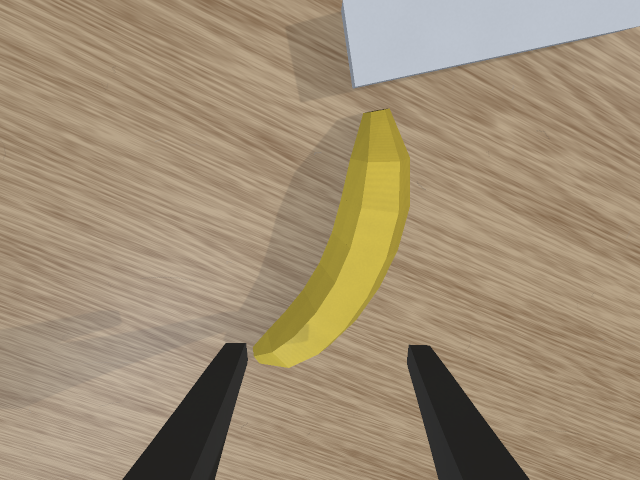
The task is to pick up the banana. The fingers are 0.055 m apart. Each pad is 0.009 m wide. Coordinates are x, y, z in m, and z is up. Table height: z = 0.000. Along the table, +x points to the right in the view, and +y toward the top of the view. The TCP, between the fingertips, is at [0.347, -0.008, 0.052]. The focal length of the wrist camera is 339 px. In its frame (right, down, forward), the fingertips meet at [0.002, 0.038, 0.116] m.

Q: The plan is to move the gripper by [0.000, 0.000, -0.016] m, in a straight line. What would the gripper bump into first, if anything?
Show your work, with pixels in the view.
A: Path of the gripper's tip: [326, 352] to [327, 324]
Height above the table: 0.052 m to 0.037 m
Nothing is in the way.
Answer: Nothing
